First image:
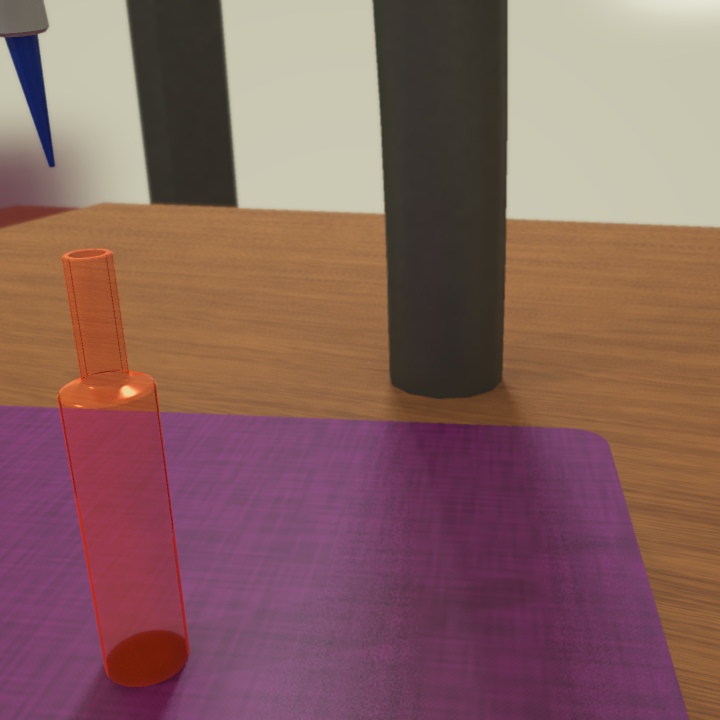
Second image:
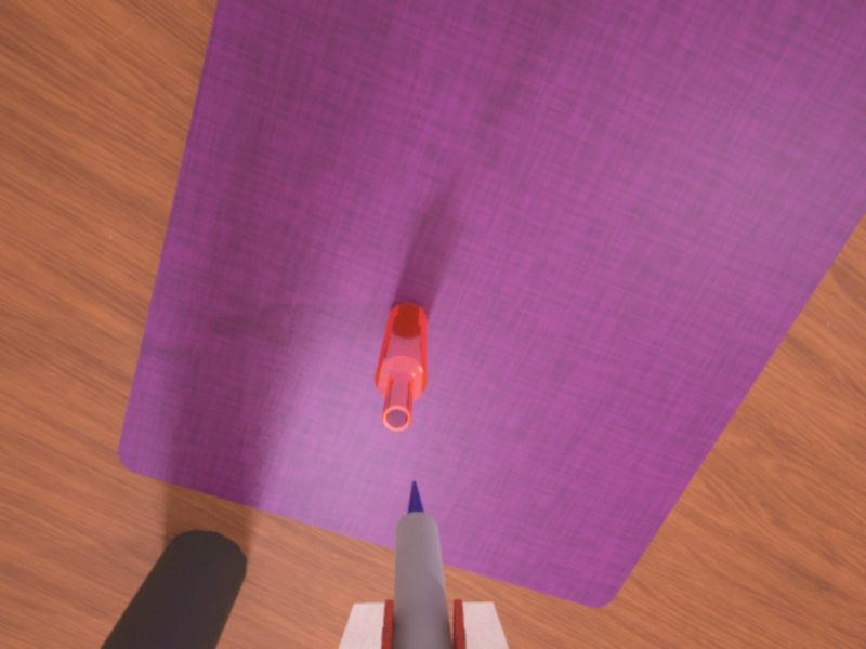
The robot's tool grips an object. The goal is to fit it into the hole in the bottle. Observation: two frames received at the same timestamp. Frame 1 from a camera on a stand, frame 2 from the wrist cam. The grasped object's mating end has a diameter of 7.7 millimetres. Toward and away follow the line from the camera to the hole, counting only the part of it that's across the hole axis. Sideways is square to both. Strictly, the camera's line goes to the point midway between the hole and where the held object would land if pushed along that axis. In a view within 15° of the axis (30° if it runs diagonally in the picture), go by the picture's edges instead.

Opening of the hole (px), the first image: (87, 253)
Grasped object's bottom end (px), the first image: (52, 166)
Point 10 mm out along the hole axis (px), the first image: (80, 213)
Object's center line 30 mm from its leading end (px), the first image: (22, 41)
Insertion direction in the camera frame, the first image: [0.03, 0.94, 0.35]
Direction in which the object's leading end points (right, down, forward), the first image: [0.04, 0.86, 0.51]
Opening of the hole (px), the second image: (396, 418)
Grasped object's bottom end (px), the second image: (414, 482)
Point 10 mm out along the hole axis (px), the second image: (395, 431)
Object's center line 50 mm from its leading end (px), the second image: (418, 566)
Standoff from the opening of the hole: 19.7 mm
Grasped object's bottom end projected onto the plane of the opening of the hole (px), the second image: (415, 453)
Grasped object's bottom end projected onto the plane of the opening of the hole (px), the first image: (64, 242)
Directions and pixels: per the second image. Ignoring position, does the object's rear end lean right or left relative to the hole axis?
Right
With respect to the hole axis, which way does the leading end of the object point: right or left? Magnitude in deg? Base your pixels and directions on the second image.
Left, 2 deg
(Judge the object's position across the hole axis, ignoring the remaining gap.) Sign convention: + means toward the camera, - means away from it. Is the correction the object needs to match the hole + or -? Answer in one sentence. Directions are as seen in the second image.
The correction is +.
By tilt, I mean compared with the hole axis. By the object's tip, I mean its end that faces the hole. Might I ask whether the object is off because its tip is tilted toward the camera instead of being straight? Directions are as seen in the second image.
No
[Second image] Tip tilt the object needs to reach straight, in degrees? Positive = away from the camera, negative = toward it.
-10°
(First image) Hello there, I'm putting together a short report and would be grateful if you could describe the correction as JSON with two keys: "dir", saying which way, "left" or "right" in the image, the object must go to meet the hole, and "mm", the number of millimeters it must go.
{"dir": "right", "mm": 5.0}
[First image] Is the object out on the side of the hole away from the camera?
Yes
